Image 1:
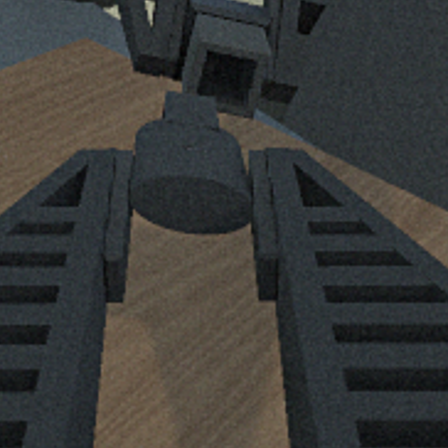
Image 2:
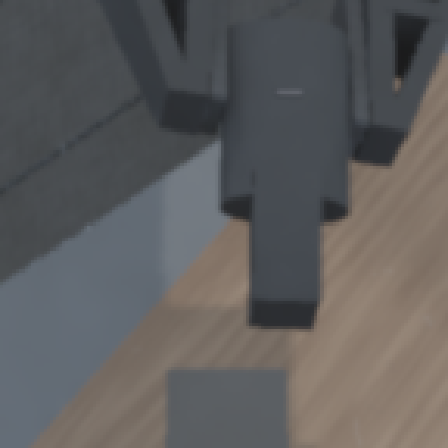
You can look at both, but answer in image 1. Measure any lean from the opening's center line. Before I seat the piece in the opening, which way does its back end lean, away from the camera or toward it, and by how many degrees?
Toward the camera, by 5.6 degrees.

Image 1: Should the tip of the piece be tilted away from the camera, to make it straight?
No

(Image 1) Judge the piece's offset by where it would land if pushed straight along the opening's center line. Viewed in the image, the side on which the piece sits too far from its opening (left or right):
Left

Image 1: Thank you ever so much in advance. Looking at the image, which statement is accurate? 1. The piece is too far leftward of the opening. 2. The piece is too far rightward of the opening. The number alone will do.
1

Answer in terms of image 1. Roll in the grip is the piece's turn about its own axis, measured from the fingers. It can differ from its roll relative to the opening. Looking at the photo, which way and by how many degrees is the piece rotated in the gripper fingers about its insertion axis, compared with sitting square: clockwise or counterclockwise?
clockwise, 9.9°

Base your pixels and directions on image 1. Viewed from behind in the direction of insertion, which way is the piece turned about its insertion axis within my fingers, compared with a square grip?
Clockwise

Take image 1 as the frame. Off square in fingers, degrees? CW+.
+9.9°

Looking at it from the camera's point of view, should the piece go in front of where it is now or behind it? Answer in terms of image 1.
front

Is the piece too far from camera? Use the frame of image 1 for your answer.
Yes

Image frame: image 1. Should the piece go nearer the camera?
Yes
